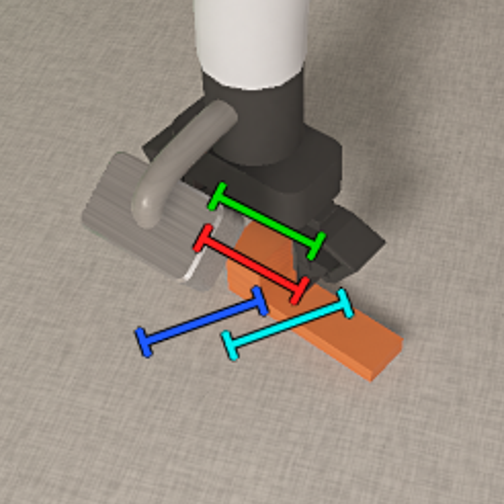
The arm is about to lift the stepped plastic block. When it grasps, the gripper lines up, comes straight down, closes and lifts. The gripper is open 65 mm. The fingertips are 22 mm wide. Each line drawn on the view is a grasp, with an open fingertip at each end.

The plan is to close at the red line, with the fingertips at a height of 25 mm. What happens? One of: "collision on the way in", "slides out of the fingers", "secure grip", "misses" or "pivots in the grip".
secure grip
